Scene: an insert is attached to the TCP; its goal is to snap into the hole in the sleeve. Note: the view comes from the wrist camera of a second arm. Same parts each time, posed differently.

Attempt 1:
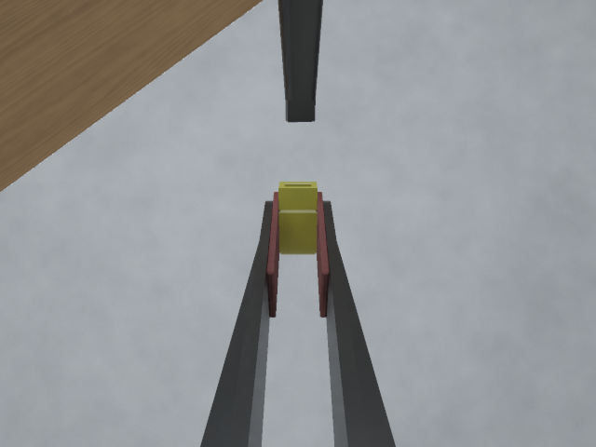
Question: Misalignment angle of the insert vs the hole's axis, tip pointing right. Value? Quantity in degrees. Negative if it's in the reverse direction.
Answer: 0
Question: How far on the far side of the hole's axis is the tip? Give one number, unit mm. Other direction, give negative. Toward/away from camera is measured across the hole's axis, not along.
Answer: -1.2
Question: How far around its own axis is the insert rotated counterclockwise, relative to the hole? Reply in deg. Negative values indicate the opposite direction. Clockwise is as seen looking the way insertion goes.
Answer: 13
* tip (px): (300, 121)

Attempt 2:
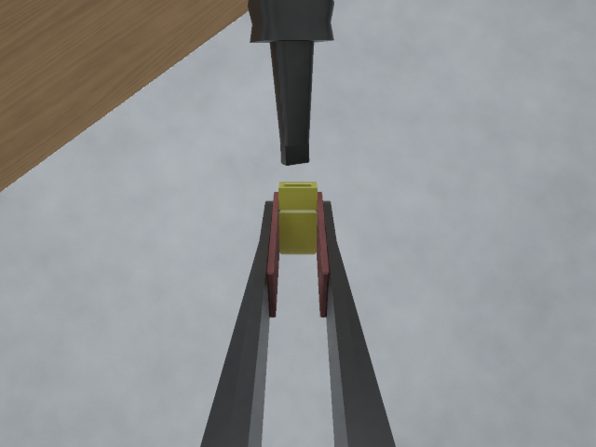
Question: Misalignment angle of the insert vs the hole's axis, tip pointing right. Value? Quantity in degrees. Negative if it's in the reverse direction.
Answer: 1
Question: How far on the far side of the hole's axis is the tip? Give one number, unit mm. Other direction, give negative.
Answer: 1.1
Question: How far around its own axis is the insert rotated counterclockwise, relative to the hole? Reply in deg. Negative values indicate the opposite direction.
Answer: 28
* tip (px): (295, 163)

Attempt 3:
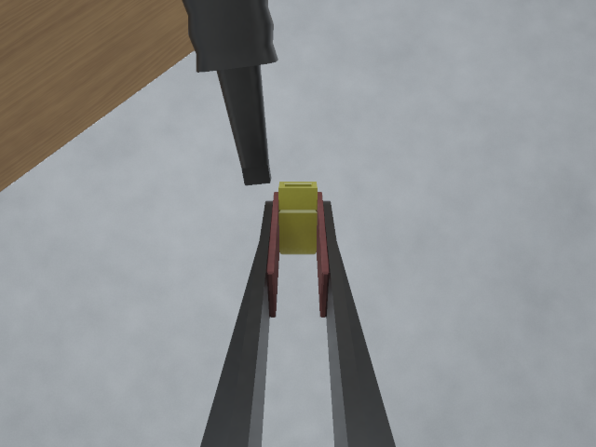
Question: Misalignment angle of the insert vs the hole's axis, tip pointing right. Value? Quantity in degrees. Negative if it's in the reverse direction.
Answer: 7
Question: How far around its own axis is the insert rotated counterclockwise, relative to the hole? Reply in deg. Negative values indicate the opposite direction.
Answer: -2
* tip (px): (258, 182)

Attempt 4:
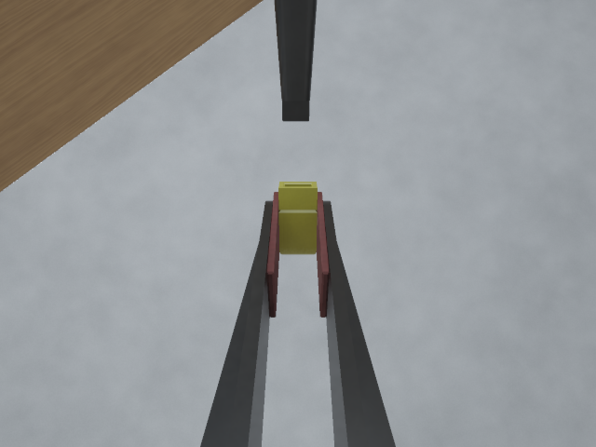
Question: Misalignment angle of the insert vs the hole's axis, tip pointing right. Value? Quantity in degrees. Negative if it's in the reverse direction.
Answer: 0
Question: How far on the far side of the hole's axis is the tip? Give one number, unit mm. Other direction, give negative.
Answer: 4.2
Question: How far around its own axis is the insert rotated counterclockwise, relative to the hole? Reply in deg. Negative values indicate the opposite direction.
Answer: -1
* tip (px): (295, 120)

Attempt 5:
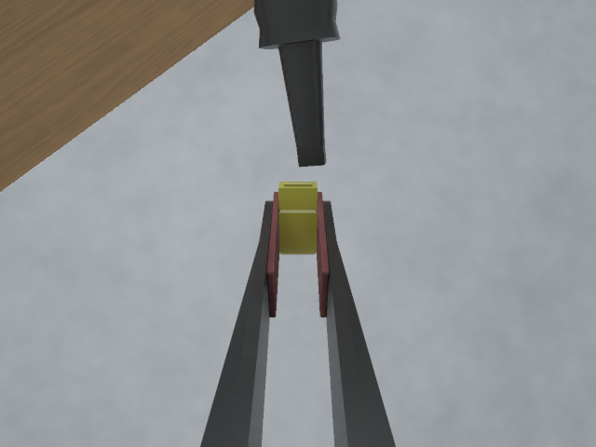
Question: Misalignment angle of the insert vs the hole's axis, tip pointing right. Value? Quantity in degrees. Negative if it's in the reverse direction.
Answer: 7
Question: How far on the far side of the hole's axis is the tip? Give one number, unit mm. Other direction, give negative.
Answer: 0.1
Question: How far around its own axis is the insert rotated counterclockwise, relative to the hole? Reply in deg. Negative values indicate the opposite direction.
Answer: -12
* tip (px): (312, 165)

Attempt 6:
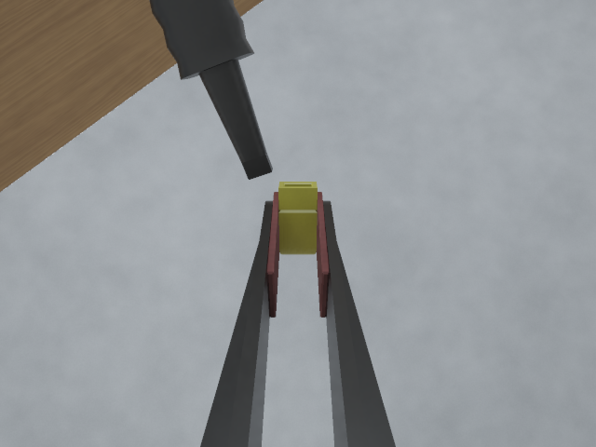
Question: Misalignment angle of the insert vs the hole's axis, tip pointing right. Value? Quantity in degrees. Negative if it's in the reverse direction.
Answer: 19
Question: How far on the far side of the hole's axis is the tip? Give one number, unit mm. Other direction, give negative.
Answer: 5.2
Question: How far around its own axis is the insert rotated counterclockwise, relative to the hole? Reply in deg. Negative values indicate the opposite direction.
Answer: -2
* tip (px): (261, 174)
